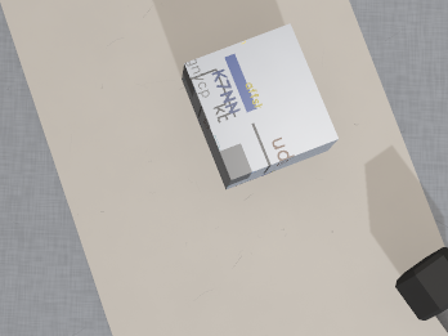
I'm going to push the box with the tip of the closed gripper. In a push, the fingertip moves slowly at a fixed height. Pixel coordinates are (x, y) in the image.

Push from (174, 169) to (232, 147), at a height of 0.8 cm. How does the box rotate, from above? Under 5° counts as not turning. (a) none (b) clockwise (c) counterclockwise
c
